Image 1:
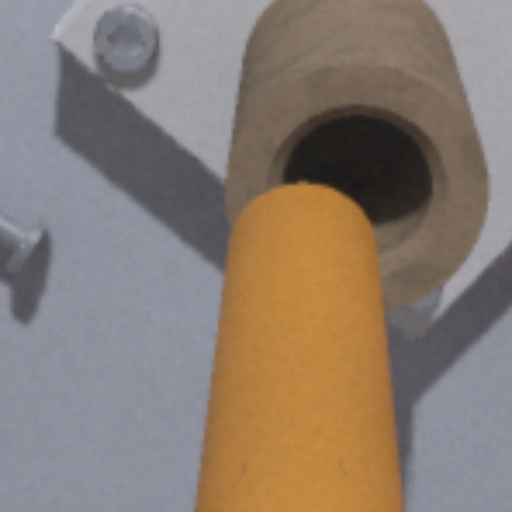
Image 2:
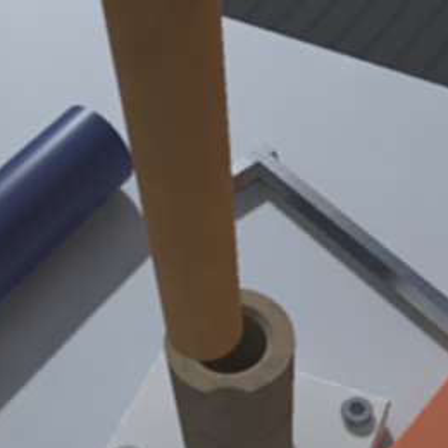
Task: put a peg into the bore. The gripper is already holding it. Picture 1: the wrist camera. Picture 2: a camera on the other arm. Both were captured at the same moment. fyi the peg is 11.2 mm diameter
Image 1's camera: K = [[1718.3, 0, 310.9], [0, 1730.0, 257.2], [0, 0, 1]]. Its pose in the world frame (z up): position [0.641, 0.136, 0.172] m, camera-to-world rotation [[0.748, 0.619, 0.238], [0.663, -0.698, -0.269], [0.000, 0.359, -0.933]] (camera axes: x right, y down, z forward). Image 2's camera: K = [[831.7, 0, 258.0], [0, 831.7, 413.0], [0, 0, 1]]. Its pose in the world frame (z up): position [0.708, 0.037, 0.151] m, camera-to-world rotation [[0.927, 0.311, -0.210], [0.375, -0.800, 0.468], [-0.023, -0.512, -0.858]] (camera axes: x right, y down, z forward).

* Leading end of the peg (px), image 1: (302, 255)
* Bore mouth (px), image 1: (357, 193)
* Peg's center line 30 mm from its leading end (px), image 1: (300, 440)
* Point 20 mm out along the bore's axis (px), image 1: (364, 290)
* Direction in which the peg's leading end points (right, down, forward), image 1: [0.00, -0.36, 0.93]
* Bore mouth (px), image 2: (229, 338)
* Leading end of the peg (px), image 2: (204, 329)
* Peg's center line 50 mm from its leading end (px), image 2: (163, 16)
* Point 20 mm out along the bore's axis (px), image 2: (221, 252)
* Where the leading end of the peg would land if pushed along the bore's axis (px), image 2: (208, 357)
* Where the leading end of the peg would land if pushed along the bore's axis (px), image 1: (303, 221)

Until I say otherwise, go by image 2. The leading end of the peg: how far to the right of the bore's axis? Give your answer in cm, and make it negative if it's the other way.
-0.36

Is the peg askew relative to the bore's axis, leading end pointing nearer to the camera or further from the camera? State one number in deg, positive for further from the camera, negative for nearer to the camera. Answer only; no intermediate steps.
0

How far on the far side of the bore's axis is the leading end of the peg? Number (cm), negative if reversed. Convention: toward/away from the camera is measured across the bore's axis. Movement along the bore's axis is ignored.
-0.32

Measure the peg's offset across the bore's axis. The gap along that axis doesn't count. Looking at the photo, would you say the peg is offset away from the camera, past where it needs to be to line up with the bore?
No
